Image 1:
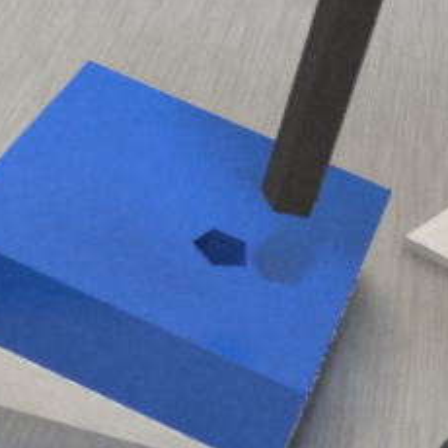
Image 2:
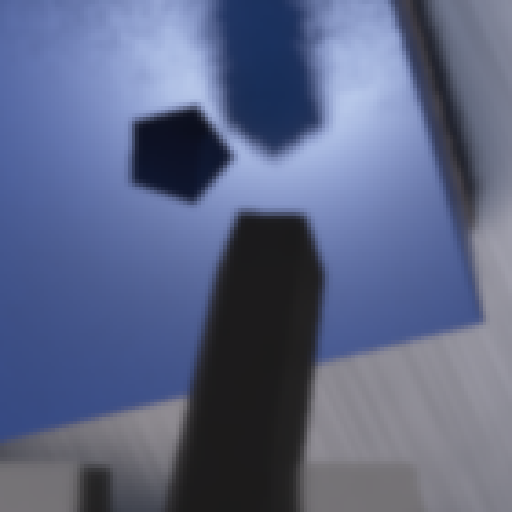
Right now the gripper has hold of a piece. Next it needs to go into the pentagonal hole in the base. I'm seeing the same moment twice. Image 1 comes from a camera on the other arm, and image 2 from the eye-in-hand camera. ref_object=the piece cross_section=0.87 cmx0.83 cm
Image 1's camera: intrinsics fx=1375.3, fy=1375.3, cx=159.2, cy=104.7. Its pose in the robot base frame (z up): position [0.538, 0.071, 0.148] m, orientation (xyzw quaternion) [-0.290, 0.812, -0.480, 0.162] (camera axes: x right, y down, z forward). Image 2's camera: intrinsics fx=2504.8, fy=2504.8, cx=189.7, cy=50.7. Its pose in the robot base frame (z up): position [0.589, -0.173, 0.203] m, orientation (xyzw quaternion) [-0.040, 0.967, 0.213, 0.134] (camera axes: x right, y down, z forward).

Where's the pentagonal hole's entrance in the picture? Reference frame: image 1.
(222, 248)

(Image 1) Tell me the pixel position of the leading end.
(289, 201)

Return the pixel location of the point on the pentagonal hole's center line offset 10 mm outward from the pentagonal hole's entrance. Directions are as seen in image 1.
(240, 200)

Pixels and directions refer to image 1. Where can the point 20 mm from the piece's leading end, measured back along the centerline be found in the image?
(325, 87)

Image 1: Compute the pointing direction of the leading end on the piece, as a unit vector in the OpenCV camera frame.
[-0.21, 0.83, 0.51]

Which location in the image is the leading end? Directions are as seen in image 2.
(271, 254)

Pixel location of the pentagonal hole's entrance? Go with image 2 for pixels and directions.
(178, 154)

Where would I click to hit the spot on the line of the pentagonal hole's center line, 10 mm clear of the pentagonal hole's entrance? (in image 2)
(172, 202)

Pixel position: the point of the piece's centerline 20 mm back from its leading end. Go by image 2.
(251, 370)

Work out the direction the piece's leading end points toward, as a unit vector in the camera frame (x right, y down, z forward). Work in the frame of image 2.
[0.10, -0.34, 0.94]

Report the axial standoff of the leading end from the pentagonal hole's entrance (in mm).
16.2

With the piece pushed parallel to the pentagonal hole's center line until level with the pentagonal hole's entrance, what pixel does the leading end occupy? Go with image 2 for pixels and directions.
(273, 172)

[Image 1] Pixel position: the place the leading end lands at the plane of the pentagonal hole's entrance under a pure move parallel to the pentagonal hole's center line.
(257, 281)

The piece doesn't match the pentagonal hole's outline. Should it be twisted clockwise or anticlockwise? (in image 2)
anticlockwise

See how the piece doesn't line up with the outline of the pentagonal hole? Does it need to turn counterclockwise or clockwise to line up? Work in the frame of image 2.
counterclockwise

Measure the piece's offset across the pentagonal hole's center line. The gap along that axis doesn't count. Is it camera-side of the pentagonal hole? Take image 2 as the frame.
No.

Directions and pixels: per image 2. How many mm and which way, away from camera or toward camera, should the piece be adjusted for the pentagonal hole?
1.1 mm toward the camera.

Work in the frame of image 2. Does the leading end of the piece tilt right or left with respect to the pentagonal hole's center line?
right

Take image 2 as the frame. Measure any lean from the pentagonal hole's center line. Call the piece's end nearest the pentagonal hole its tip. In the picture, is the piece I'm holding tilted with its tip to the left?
No

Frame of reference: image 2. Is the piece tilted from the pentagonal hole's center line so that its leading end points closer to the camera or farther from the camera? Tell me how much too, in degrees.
1° farther

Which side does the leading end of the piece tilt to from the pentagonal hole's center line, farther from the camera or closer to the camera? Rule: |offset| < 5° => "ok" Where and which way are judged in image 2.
ok

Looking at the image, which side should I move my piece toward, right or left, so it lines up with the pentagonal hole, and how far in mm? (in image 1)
Left, 6.9 mm

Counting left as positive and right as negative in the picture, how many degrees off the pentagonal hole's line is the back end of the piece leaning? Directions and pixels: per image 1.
3°

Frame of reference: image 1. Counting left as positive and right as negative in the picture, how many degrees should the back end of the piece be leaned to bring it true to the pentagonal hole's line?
-3°

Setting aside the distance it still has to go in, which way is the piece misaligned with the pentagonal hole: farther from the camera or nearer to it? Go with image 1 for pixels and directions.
Nearer
